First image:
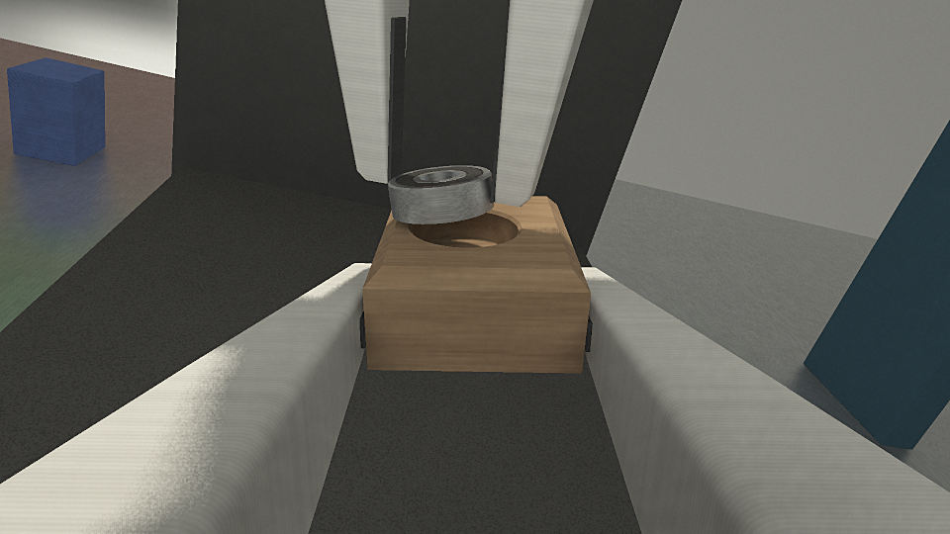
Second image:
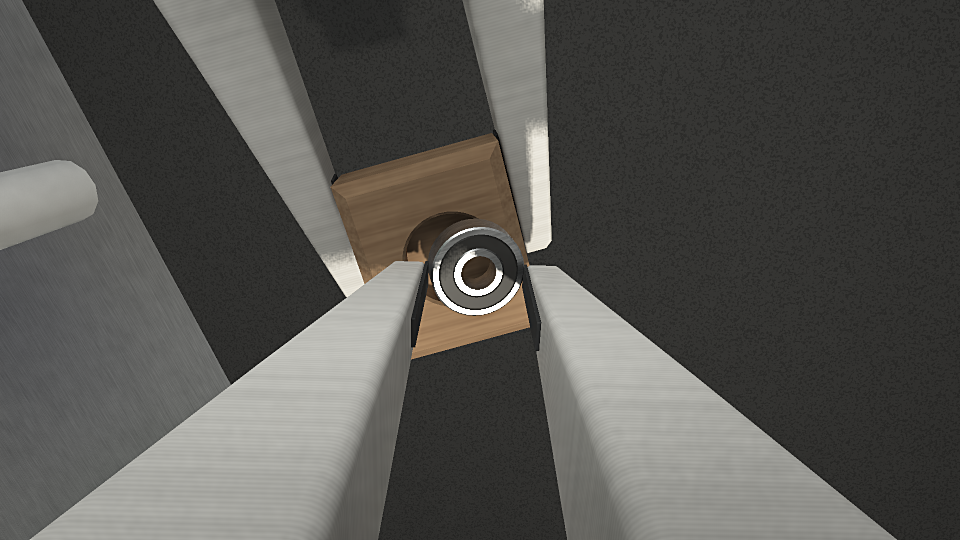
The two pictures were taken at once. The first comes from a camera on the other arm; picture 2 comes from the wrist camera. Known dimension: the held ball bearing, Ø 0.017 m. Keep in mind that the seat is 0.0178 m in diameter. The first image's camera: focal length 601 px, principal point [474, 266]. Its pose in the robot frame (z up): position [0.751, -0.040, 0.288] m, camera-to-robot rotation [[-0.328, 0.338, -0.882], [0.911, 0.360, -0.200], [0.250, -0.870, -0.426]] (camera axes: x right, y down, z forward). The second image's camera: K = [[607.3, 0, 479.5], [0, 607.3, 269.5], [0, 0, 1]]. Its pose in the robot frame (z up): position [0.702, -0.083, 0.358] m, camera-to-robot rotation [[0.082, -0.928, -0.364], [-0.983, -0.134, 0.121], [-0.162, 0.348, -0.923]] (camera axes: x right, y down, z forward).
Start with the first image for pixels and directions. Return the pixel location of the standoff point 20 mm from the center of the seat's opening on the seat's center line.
[467, 103]
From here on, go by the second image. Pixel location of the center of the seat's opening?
[452, 260]
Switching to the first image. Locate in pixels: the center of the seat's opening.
[465, 225]
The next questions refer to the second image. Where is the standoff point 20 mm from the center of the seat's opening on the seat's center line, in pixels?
[455, 297]
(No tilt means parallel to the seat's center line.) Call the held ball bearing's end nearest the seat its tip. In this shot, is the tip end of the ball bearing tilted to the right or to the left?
It's tilted to the left.
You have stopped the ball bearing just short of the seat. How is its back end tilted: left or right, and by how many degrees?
Right, 7°
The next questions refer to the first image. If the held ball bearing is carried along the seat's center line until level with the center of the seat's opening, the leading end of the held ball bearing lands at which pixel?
[443, 223]
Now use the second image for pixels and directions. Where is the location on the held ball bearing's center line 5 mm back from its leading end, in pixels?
[478, 272]
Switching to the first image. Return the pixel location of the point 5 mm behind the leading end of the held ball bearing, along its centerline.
[439, 179]
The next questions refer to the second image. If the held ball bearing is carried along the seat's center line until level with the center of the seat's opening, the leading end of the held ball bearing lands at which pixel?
[472, 258]
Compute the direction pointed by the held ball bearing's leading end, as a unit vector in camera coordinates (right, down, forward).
[-0.20, -0.35, 0.91]
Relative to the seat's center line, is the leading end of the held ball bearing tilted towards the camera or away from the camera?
Towards
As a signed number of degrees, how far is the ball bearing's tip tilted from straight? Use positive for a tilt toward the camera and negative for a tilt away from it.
+4°
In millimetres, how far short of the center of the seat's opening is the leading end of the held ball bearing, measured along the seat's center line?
2.6 mm
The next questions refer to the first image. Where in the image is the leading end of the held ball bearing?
[443, 209]
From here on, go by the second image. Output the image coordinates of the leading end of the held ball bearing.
[472, 262]
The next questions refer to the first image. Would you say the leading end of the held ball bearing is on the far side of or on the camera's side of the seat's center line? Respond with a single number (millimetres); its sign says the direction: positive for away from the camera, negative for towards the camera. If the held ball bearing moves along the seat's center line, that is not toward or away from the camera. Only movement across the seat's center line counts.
+0.8
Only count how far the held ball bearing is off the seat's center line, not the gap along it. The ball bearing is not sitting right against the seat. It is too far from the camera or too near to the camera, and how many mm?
Too far from the camera, by 0.8 mm.
